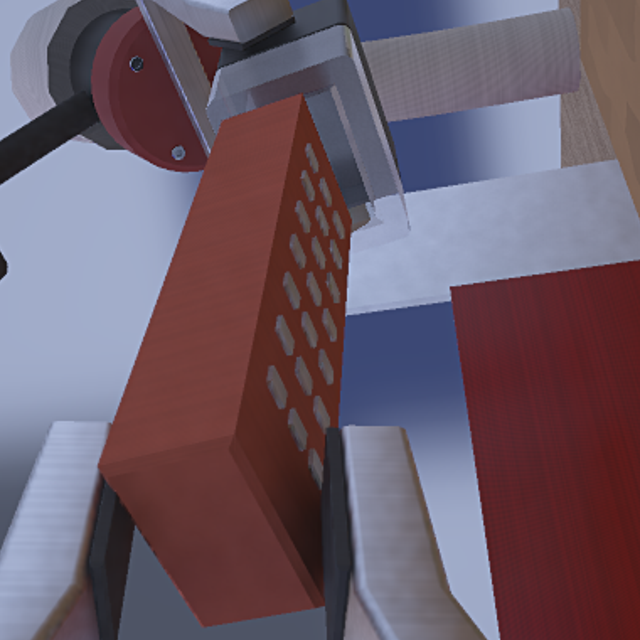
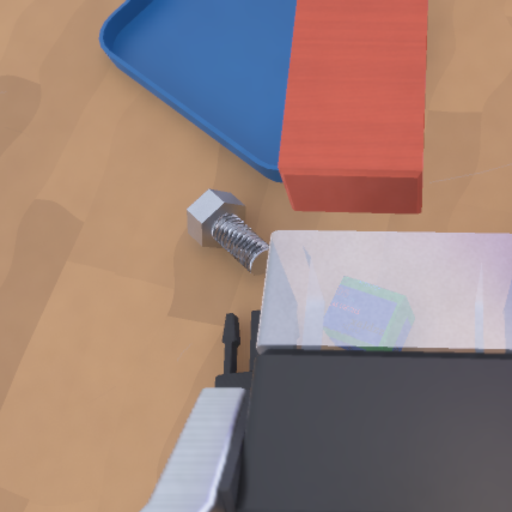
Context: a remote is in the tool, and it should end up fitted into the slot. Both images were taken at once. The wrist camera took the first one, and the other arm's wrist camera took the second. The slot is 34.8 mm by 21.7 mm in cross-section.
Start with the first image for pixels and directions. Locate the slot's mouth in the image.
(311, 172)
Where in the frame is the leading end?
(289, 169)
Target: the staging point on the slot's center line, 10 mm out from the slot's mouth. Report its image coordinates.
(311, 190)
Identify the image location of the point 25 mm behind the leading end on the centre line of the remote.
(278, 224)
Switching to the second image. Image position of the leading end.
(353, 195)
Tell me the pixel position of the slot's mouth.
(398, 276)
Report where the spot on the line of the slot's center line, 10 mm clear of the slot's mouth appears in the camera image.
(399, 236)
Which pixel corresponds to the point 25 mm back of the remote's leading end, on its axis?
(359, 104)
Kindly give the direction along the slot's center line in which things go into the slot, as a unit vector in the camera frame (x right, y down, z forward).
[-0.03, 0.91, -0.41]
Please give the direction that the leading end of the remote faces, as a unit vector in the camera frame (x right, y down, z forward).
[-0.03, 0.94, -0.34]
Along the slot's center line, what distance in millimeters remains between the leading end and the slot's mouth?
19.9 mm
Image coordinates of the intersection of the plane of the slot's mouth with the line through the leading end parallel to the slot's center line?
(347, 272)
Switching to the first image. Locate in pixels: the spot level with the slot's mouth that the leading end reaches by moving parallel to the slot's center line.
(290, 134)
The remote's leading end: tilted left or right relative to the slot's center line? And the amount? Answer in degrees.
4° right
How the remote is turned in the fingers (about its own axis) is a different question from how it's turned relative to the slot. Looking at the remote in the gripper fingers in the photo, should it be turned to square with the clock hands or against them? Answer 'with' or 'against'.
with
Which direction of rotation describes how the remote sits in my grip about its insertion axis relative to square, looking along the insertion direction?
Counterclockwise
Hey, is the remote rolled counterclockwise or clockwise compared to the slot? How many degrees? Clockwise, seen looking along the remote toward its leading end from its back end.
1° counterclockwise
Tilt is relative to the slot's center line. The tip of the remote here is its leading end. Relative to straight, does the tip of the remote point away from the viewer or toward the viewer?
toward
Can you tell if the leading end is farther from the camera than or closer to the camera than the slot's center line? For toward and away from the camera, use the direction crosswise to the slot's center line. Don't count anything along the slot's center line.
Closer
